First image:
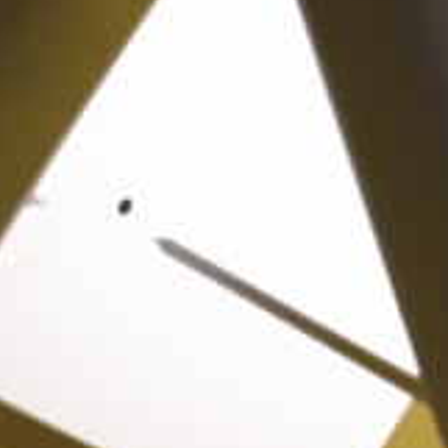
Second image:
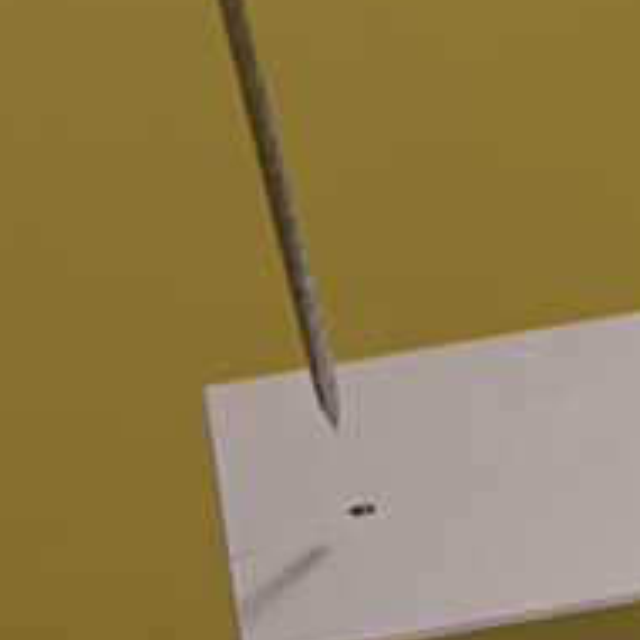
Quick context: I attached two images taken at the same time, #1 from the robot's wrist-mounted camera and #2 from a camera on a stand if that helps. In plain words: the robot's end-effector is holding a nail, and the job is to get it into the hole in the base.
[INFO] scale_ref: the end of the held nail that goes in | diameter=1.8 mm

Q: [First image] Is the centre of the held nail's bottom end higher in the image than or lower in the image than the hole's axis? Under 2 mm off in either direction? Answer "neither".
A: neither

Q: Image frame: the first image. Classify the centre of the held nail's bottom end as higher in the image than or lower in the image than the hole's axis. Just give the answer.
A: lower

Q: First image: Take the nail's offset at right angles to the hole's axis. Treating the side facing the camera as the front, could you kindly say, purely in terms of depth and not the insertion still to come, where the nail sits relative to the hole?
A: In front of it

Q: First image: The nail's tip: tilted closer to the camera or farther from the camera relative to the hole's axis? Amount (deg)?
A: farther, 4°

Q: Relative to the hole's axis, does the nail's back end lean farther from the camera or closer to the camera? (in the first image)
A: closer
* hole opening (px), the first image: (125, 206)
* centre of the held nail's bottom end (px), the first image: (153, 238)
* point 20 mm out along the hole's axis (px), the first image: (241, 269)
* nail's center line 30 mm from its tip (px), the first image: (334, 341)
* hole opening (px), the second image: (361, 510)
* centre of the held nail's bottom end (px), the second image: (336, 431)
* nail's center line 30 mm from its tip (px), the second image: (248, 69)
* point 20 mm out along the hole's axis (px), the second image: (320, 272)
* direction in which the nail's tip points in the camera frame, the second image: [0.18, 0.85, 0.49]
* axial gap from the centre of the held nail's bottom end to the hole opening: 7.6 mm
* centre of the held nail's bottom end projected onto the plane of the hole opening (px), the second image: (352, 519)
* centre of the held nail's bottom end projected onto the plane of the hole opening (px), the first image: (111, 215)
